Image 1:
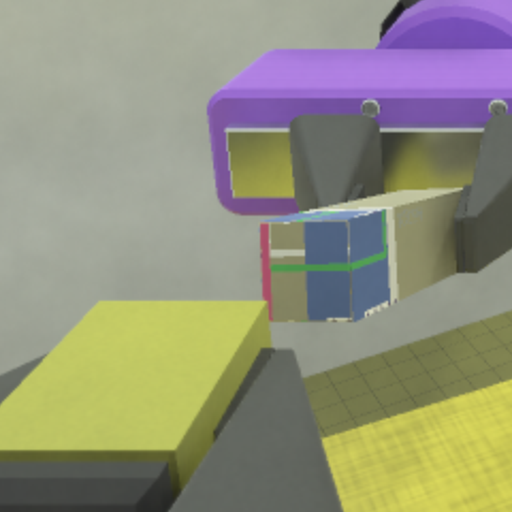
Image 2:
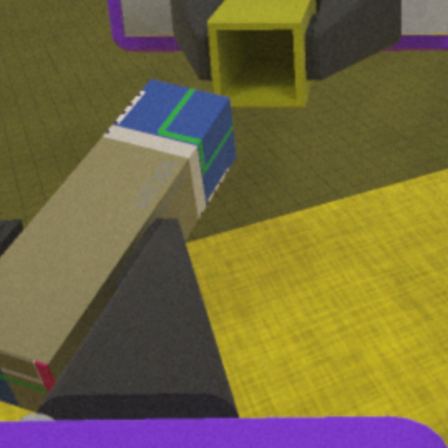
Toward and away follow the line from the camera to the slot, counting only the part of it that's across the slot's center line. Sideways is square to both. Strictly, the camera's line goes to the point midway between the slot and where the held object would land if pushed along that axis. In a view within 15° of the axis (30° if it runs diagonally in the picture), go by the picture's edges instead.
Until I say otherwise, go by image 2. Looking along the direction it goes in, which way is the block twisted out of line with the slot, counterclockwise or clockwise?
It's twisted 6° clockwise out of line.
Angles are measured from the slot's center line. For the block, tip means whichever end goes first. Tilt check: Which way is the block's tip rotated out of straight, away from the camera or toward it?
The tip is rotated 23° toward the camera.
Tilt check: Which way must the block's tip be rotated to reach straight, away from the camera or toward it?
The tip must be rotated 23° away from the camera.
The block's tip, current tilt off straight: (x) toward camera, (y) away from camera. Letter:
x
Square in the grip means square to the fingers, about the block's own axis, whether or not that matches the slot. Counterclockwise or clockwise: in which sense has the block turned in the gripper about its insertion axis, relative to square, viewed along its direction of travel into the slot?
Clockwise
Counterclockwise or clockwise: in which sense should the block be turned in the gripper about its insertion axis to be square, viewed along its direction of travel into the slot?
Counterclockwise
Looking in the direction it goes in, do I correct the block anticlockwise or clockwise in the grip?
anticlockwise
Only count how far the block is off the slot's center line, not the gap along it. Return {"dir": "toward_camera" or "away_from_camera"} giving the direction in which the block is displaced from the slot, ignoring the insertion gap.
{"dir": "away_from_camera"}
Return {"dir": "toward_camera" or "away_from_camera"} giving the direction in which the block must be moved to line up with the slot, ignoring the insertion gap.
{"dir": "toward_camera"}
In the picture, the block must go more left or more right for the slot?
More right
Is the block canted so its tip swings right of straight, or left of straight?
Right
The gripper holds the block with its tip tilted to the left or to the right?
The tip is tilted to the right.
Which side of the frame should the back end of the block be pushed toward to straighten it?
Right
